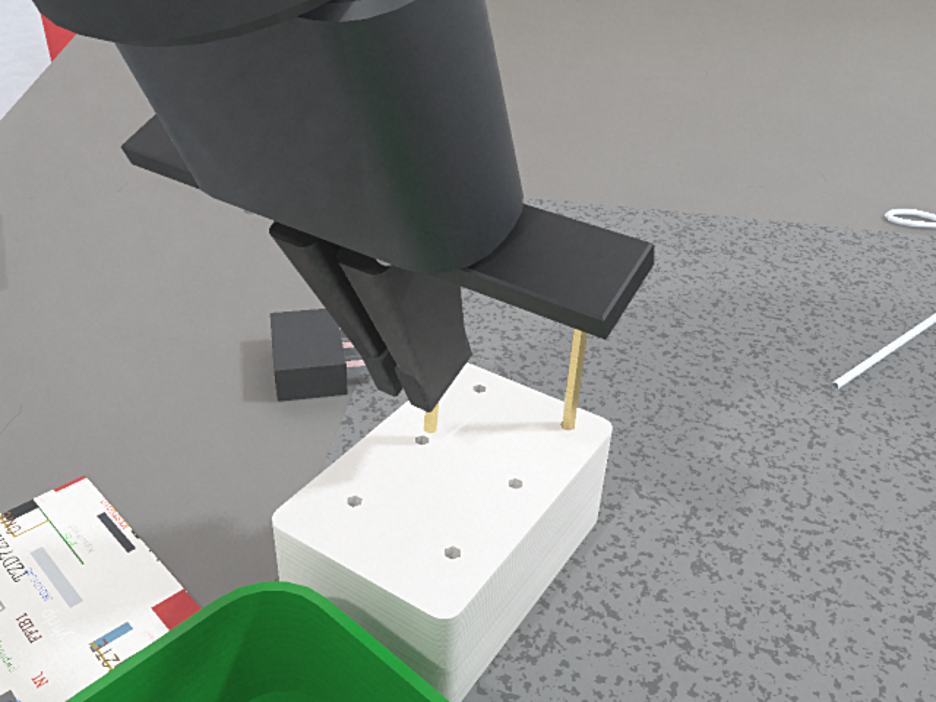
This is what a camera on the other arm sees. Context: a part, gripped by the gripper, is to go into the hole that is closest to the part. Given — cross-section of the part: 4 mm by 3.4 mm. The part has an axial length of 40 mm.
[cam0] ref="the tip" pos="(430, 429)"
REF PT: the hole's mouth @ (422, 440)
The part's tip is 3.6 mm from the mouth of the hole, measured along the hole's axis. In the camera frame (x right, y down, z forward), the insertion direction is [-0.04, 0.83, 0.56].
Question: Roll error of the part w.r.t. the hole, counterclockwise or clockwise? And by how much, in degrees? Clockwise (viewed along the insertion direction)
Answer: Can't tell exactly from this view: probably between 12° clockwise and 24° counterclockwise. A closer look or another angle would help.
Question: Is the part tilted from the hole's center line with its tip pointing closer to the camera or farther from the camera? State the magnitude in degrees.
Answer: Unclear from this view: probably between 11° closer and 18° farther. A closer look or another angle would help.
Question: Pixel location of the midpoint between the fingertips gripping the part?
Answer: (425, 371)
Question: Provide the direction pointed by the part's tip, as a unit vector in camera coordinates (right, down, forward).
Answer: [-0.09, 0.85, 0.51]
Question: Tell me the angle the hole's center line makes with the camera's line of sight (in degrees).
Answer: 50
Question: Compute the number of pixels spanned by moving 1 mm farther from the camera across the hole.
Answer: 2.4
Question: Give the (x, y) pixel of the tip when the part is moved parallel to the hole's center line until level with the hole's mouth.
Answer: (430, 440)
